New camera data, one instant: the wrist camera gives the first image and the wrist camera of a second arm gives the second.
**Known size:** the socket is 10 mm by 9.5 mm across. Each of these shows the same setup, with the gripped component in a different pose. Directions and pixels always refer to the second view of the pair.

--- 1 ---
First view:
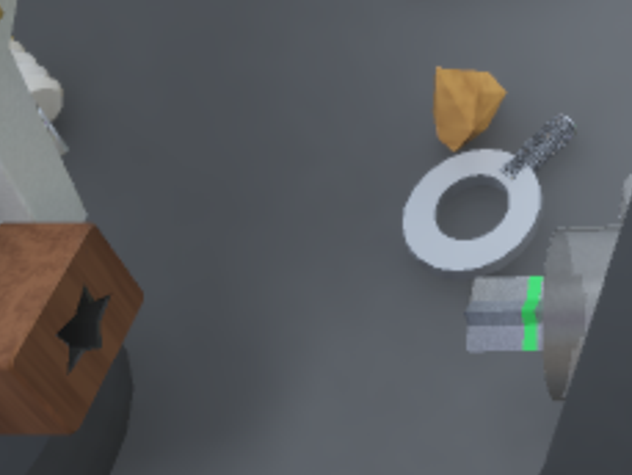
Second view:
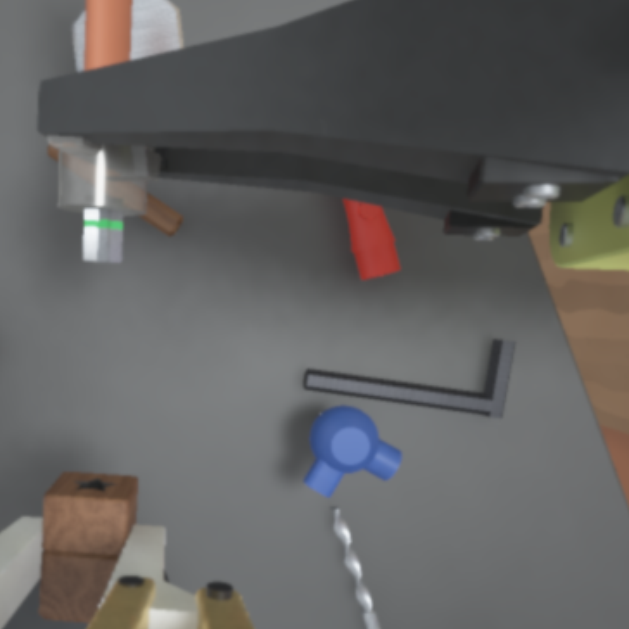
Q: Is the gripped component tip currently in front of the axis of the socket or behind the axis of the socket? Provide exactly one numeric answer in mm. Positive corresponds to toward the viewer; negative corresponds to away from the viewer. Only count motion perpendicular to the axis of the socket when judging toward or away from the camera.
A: 3
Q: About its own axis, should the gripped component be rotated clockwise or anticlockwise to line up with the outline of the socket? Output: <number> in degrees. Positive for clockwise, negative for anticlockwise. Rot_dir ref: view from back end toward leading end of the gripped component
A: -13
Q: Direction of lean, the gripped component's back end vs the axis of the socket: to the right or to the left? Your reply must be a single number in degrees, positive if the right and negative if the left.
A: -1
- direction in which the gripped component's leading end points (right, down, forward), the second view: [-0.05, 0.99, 0.11]

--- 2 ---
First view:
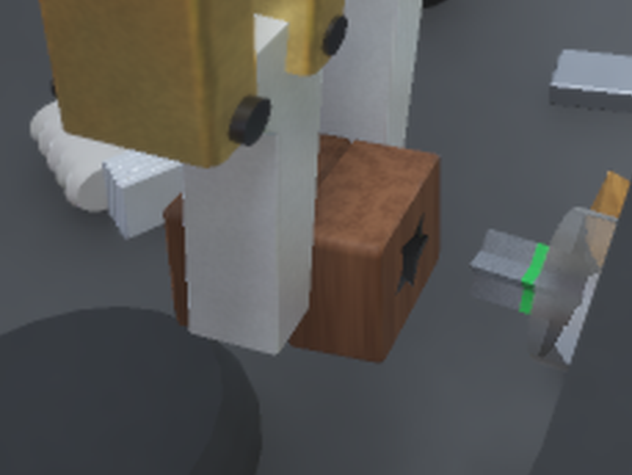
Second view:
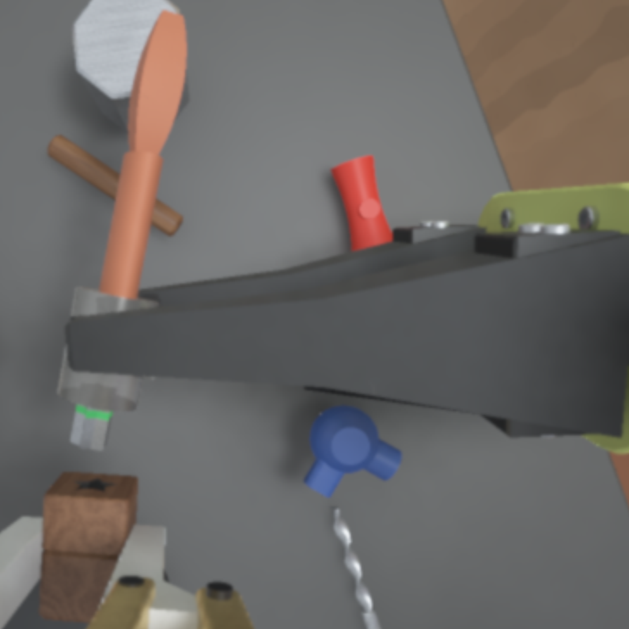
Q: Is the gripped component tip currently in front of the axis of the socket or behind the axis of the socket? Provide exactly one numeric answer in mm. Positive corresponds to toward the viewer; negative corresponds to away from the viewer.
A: 0
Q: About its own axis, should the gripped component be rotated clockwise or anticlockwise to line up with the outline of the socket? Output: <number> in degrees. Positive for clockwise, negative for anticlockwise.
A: 19
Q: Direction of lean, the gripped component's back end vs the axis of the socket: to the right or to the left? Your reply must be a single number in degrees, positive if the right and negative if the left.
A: 8
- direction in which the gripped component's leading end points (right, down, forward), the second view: [-0.19, 0.98, 0.08]

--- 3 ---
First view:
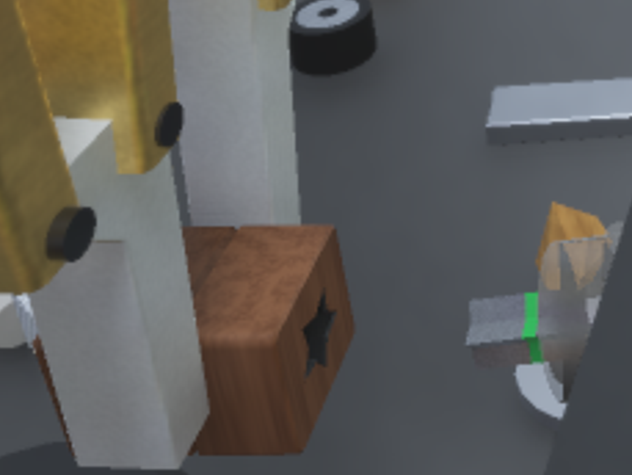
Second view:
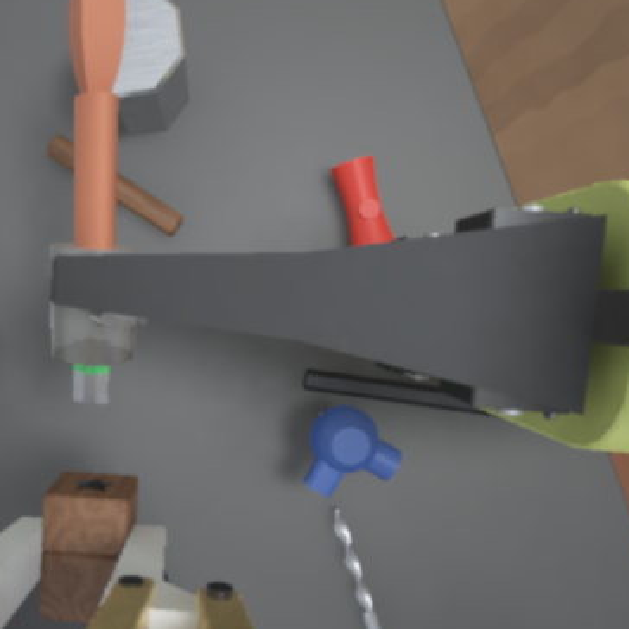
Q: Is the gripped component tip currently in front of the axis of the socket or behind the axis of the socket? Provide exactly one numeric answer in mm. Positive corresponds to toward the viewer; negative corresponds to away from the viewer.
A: -2
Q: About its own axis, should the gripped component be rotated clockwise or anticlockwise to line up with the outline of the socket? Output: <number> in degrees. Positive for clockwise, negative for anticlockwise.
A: 26
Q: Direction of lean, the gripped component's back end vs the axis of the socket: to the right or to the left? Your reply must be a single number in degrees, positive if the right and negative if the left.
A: -2
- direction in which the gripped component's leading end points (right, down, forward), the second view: [-0.04, 0.98, 0.21]

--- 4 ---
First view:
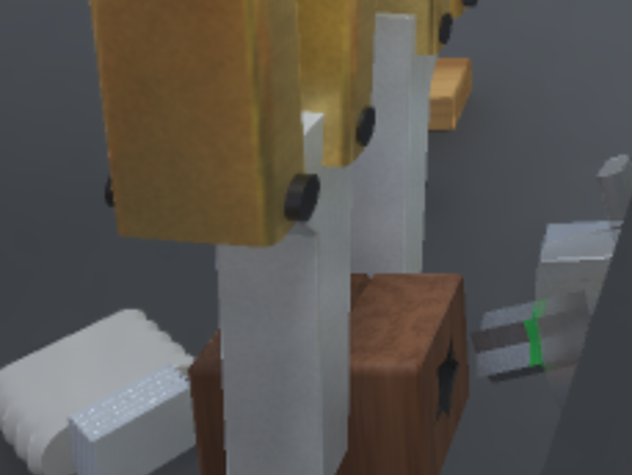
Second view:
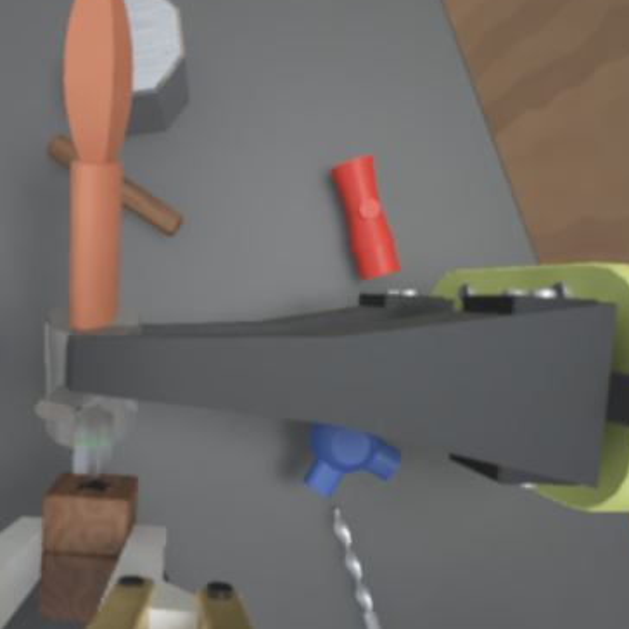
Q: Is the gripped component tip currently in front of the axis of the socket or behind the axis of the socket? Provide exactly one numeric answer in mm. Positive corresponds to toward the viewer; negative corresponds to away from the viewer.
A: 5
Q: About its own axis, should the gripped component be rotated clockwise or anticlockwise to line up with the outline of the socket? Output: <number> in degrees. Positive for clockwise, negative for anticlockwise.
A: -11
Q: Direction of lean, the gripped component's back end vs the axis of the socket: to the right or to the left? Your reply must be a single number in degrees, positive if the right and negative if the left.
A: -1
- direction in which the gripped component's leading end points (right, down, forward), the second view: [-0.06, 0.94, 0.33]

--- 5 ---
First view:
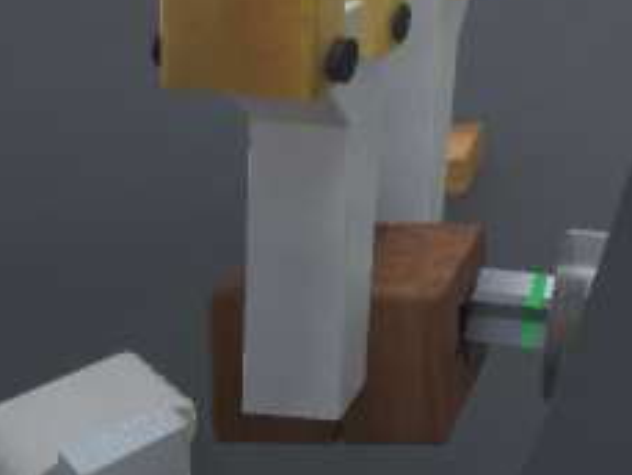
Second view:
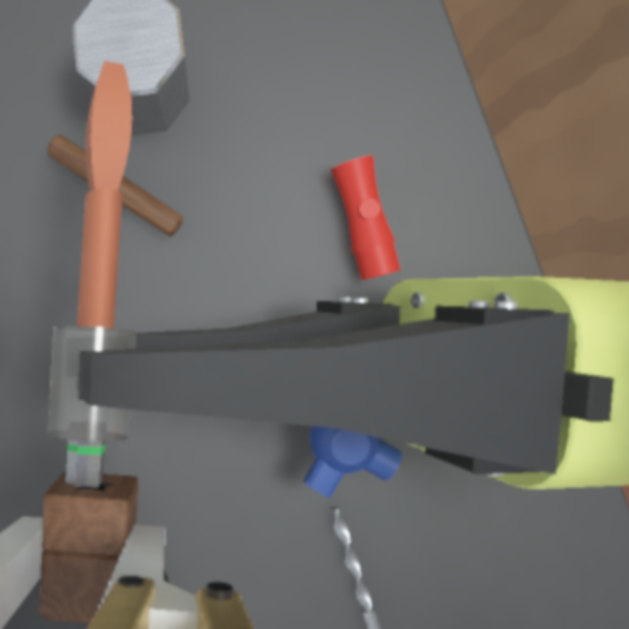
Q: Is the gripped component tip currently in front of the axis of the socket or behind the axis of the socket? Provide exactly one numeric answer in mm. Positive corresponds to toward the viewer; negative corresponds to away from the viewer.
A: 2
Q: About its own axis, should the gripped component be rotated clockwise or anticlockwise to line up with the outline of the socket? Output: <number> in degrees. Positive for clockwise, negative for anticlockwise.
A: 17
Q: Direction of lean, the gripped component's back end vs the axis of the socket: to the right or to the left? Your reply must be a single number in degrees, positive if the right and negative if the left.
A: 1
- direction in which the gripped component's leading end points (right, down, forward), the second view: [-0.06, 1.00, -0.04]
